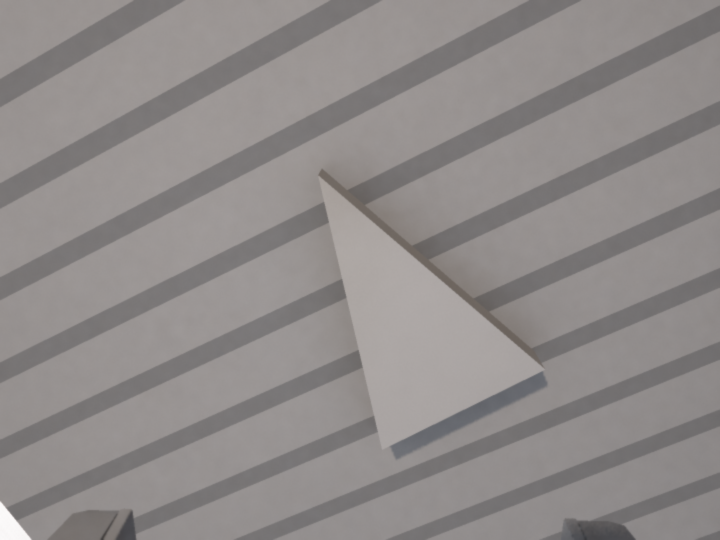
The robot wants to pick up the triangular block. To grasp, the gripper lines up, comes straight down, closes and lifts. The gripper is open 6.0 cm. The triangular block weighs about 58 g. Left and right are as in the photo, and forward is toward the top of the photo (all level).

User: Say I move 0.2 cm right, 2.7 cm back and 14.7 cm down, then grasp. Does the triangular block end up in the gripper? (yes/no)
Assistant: no

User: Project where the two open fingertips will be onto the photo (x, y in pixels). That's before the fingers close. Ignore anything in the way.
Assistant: (291, 312) and (444, 315)

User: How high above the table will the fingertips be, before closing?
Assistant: 0.7 cm
